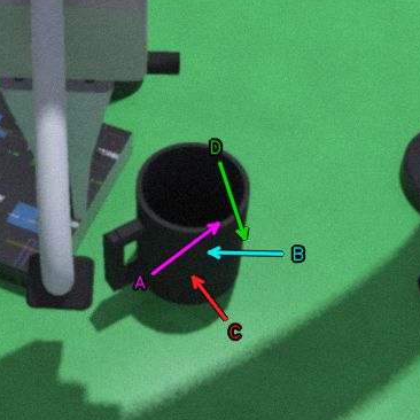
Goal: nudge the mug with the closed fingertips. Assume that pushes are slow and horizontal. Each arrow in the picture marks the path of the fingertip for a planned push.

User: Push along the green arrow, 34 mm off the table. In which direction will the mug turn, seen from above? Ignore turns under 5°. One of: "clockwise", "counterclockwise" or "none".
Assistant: clockwise
